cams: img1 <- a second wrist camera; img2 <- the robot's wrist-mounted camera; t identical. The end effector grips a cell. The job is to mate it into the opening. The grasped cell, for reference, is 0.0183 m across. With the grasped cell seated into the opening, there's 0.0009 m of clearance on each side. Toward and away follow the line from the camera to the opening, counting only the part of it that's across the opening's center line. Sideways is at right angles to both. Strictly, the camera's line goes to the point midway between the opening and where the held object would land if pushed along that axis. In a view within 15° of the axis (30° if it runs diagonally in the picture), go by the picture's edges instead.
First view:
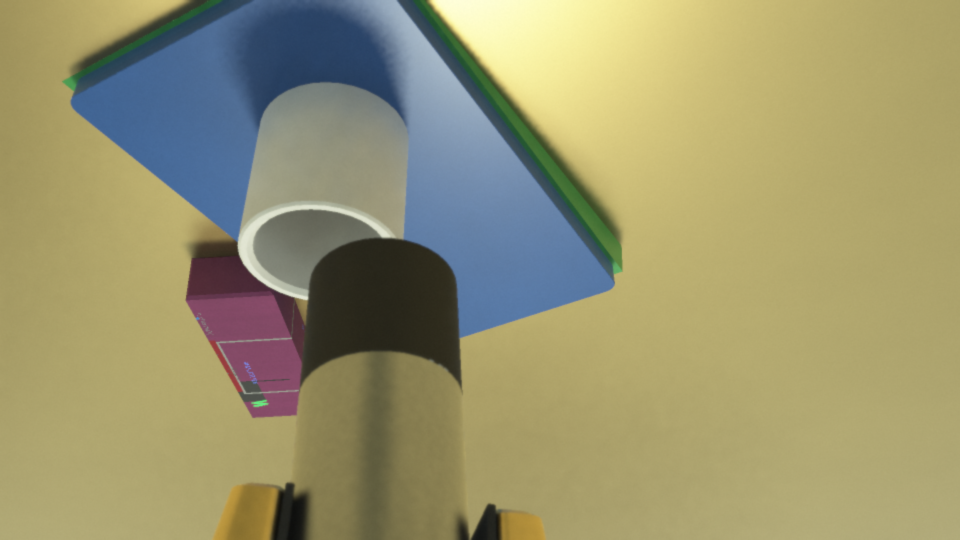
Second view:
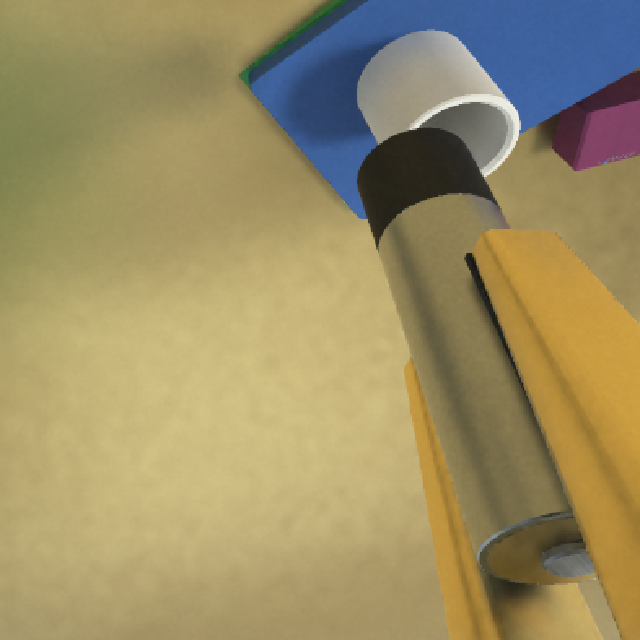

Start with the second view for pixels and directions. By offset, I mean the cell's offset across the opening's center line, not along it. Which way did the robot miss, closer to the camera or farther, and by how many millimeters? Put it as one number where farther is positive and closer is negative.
-17.5 mm

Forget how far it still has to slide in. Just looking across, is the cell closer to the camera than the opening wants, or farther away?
closer

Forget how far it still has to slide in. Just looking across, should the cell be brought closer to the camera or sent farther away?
farther away

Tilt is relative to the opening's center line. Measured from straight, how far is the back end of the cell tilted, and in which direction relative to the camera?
5°, toward the camera

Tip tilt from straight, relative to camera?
5° away from the camera.

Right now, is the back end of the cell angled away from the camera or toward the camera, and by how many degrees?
Toward the camera, 5 degrees

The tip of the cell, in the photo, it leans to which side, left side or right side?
right

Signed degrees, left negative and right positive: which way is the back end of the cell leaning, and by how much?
-4°

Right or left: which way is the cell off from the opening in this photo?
It's off to the left.
